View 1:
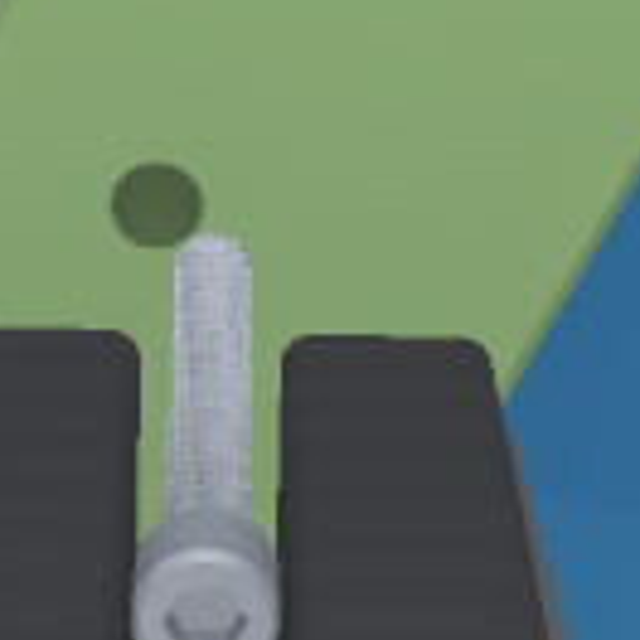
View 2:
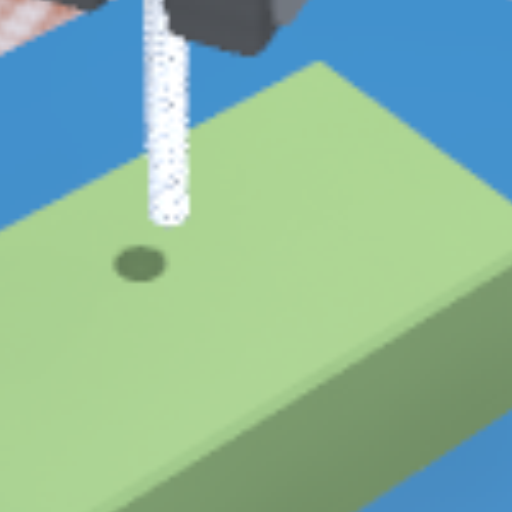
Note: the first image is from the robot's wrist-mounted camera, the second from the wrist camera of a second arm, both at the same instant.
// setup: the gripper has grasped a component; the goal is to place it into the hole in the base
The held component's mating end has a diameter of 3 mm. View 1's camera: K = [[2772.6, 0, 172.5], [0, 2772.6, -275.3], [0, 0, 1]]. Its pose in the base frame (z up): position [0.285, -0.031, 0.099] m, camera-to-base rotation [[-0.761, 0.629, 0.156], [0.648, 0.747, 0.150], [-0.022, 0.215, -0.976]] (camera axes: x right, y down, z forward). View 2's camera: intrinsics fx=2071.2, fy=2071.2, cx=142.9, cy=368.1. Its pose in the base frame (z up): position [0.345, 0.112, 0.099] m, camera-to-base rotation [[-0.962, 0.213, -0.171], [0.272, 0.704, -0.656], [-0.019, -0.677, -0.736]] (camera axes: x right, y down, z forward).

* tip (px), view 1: [212, 264]
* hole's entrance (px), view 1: [156, 207]
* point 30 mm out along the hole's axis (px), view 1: [130, 568]
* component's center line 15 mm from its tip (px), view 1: [209, 436]
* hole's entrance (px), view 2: [140, 262]
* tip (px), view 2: [168, 214]
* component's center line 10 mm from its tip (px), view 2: [166, 111]
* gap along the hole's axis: 6 mm
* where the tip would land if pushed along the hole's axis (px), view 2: [169, 271]
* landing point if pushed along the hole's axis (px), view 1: [213, 208]
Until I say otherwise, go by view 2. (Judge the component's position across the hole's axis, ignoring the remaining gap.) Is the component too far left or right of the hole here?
right
